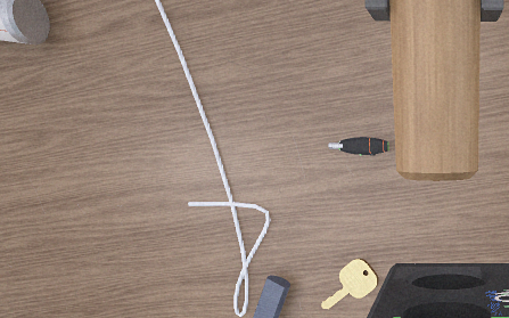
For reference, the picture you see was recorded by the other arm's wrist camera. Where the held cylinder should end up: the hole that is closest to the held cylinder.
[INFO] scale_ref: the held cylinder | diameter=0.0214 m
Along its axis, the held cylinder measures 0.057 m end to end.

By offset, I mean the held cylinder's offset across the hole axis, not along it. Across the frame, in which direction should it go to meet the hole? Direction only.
right
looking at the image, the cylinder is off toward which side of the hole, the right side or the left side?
the left side
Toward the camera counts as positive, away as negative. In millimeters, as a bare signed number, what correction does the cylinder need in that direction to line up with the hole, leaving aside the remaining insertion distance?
-6.3
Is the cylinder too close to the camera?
Yes.
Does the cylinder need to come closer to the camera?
No.
